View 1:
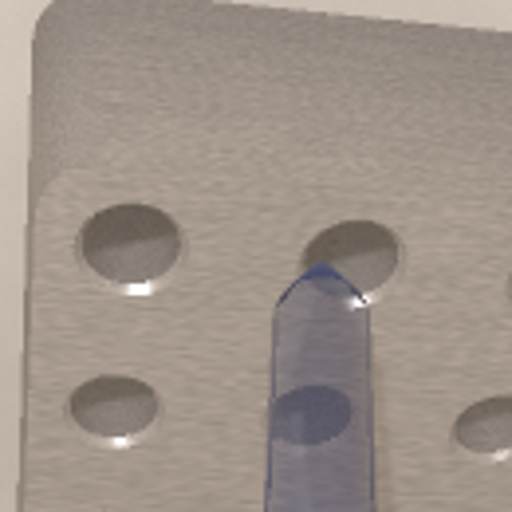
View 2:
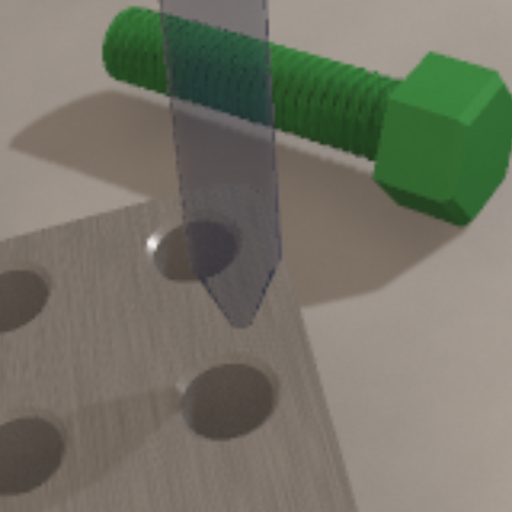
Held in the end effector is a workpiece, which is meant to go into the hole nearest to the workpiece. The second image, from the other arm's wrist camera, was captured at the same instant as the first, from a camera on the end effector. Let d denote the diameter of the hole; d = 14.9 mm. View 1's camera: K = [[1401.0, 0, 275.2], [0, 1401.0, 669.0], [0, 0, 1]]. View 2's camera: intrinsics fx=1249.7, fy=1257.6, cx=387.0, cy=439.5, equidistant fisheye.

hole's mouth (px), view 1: (352, 266)
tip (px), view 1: (321, 271)
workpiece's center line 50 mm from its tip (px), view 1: (320, 491)
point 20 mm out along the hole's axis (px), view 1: (370, 356)
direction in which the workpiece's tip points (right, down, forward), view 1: [0.03, -0.74, 0.67]
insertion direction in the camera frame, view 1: [-0.10, -0.83, 0.55]
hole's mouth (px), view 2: (225, 395)
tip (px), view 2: (241, 321)
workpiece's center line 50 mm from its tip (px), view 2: (215, 26)
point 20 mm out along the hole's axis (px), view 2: (200, 311)
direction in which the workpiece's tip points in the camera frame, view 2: [0.00, 0.72, 0.70]
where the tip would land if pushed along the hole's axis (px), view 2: (250, 354)
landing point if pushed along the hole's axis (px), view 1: (315, 235)
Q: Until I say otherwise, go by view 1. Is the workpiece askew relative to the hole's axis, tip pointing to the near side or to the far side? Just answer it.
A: far side
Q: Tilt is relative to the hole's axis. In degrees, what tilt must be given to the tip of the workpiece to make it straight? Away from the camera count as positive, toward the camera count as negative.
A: -10°
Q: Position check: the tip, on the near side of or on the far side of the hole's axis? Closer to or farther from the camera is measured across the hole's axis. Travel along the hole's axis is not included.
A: near side
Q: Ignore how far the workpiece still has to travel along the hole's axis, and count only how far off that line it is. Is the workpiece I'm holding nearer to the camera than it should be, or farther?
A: It's nearer than it should be.
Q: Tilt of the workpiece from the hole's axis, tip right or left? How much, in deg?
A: right, 6°
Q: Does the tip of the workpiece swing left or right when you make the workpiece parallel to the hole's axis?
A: left
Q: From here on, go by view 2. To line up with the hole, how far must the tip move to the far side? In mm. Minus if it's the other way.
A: -7
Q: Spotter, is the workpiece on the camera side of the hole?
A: No
